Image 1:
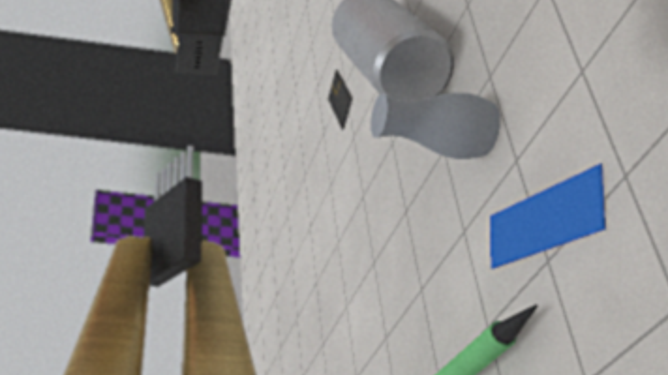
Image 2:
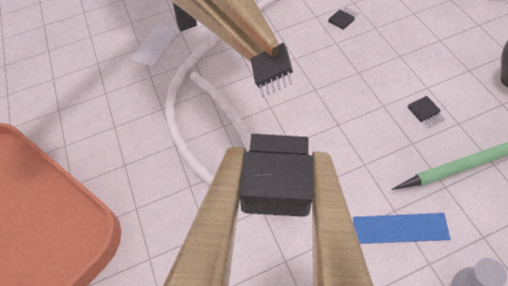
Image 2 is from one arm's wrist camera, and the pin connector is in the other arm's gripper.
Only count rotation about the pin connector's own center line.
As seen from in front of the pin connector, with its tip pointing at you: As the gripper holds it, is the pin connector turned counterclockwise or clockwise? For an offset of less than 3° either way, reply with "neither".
Counterclockwise

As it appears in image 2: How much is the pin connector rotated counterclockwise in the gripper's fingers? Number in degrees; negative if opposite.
27

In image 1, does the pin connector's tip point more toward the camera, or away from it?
Away

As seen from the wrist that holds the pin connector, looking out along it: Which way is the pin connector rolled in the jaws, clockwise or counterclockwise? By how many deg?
27° clockwise
